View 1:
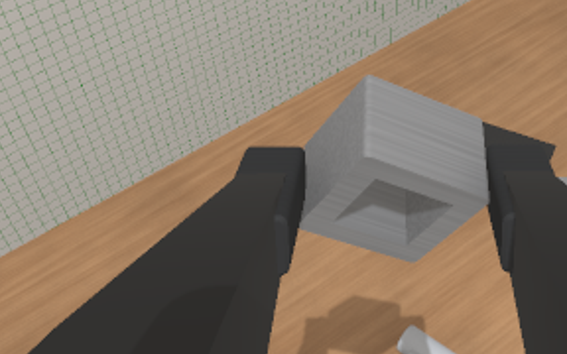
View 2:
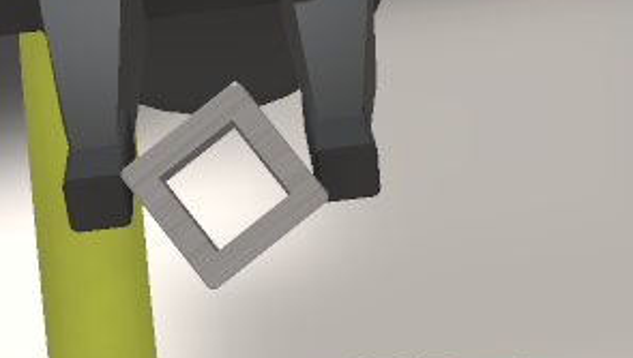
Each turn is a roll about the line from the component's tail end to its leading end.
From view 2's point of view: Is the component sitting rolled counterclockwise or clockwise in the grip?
Counterclockwise

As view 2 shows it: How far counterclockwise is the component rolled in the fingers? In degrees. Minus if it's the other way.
32
